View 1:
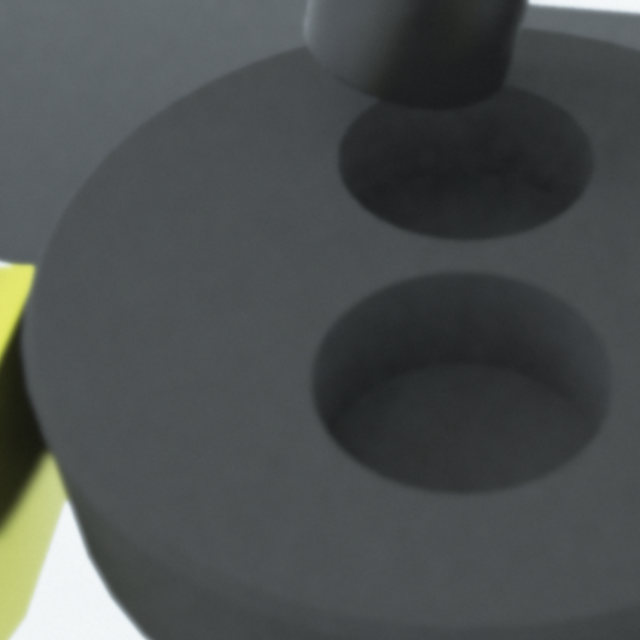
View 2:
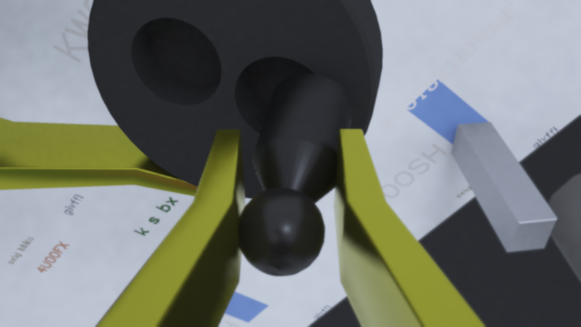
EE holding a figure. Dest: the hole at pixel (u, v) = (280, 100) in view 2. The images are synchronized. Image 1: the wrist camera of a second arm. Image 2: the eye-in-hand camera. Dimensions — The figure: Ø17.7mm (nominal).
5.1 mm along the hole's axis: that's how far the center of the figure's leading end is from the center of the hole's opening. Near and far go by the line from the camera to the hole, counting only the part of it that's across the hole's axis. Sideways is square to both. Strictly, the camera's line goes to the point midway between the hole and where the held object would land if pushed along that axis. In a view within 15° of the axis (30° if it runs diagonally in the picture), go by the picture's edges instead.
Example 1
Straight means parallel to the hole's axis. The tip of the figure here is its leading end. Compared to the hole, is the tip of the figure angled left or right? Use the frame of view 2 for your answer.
Left.

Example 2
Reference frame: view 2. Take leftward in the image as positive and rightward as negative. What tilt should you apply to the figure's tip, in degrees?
-6°

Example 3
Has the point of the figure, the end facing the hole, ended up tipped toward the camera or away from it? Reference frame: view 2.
Toward the camera

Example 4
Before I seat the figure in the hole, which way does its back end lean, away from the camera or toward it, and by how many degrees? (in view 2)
Away from the camera, by 13 degrees.

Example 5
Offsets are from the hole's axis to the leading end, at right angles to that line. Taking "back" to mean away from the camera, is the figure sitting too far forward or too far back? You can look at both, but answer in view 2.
too far forward

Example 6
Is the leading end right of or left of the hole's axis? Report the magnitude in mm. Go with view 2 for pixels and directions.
Right, 6.7 mm

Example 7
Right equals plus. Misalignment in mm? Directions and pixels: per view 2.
6.7 mm

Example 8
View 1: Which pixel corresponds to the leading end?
[405, 54]

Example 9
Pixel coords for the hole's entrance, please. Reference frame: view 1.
[466, 155]

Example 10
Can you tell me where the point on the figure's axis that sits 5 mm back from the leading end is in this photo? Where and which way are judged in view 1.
[418, 2]

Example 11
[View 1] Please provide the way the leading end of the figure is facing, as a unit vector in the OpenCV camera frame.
[-0.26, 0.72, 0.65]

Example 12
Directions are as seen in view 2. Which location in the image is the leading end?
[312, 103]

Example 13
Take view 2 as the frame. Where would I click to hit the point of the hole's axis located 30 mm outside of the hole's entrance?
[242, 178]

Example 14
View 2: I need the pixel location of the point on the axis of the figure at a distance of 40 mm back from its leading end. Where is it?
[272, 265]

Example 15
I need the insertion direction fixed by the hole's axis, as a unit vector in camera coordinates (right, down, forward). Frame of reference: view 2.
[0.22, -0.57, 0.79]

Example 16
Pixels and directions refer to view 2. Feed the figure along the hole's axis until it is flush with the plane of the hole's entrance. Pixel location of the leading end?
[317, 92]

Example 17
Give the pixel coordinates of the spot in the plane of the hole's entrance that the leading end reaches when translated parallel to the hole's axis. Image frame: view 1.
[406, 103]

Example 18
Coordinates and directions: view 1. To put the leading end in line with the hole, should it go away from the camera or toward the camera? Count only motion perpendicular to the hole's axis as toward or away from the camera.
Toward

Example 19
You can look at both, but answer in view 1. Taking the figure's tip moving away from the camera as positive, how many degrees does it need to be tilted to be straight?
5°
